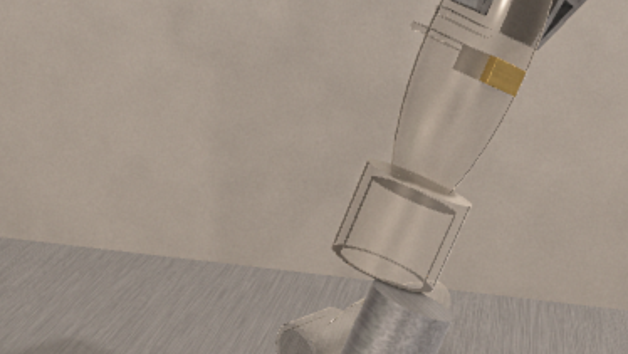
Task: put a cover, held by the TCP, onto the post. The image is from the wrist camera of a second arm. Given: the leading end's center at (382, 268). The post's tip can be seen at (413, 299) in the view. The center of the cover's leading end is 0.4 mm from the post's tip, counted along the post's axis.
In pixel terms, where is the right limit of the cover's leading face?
(433, 290)
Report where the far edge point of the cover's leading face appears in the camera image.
(388, 258)
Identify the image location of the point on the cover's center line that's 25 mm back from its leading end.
(428, 161)
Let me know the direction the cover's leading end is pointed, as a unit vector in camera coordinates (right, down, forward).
[-0.40, 0.88, 0.24]
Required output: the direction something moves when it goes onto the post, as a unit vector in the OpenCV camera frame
[-0.42, 0.88, 0.24]
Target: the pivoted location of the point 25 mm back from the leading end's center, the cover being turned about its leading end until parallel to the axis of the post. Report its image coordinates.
(430, 162)
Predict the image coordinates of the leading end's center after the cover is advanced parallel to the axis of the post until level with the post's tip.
(381, 269)
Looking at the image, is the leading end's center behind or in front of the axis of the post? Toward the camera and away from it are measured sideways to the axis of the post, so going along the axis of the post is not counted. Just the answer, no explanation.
Behind
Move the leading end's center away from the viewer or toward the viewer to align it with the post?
Toward
